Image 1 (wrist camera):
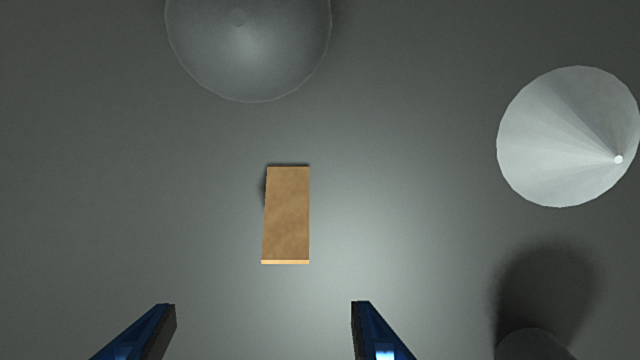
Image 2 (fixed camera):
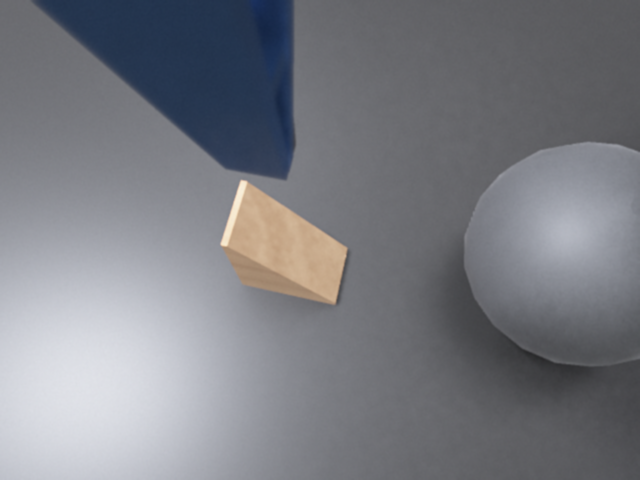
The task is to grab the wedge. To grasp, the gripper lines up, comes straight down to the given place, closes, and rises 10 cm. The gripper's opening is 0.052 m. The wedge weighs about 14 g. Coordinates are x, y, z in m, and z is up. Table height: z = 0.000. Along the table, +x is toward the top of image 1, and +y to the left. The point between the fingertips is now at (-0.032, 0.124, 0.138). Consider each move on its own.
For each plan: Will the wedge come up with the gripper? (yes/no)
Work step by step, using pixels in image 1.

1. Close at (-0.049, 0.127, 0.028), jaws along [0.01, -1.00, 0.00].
Open fingertips: (228, 229) and (328, 227)
Their height above the table: 0.028 m
Way in: clear.
The fingers overlap it by 0.011 m from their tips.
Width at the pads: 0.022 m
Once gripped, the pads press on it head-on.
Weight: about 14 g
Center of mass: (287, 217), 0.002 m horizontally from the middle of where it's gripped
The pads can hold that.
Answer: yes

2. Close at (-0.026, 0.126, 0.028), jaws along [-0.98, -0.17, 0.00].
Open fingertips: (270, 136) and (290, 232)
Their height above the table: 0.028 m
Way in: a finger hits the wedge at (283, 255).
Answer: no

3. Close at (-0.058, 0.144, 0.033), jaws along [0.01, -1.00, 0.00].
Open fingertips: (196, 249) and (297, 248)
Their height above the table: 0.033 m
Way in: a finger hits the wedge at (300, 263).
Answer: no

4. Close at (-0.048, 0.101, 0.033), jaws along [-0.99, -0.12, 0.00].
Open fingertips: (324, 182) and (336, 276)
Their height above the table: 0.033 m
Way in: clear.
Between the pads: nothing. They close 0.007 m to the side of it.
Answer: no

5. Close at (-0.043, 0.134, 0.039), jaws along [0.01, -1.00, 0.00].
Open fingertips: (211, 226) and (316, 224)
Their height above the table: 0.039 m
Way in: clear.
Between the pads: nothing. They close 0.006 m to the side of it.
Answer: no
